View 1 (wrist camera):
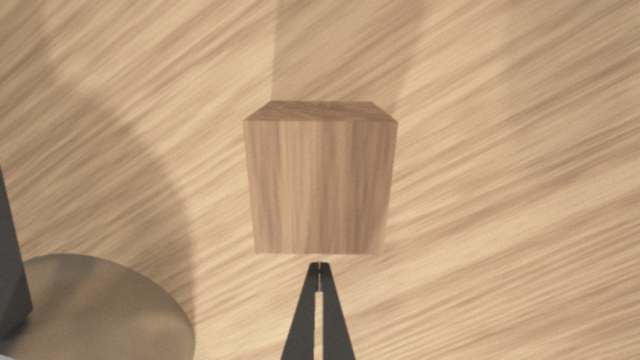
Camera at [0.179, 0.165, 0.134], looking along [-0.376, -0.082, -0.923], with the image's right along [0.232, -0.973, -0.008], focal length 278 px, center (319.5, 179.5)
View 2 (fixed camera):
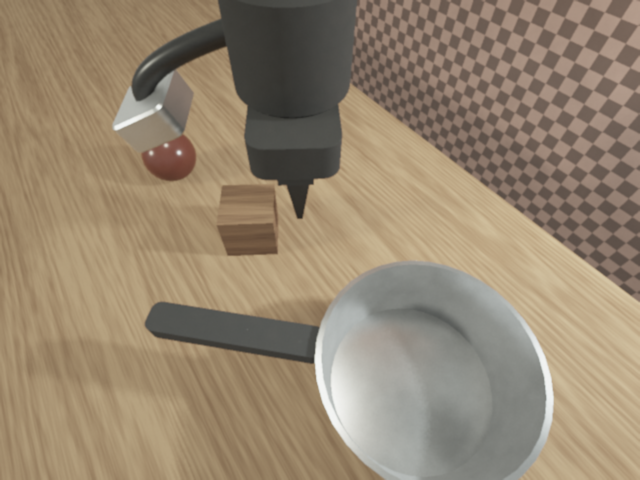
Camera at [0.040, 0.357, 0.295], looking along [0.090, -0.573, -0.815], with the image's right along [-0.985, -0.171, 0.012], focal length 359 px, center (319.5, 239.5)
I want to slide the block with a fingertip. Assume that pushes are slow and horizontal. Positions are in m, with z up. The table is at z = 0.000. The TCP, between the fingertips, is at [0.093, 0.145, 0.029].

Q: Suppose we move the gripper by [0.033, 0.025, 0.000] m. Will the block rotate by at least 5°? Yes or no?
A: Yes
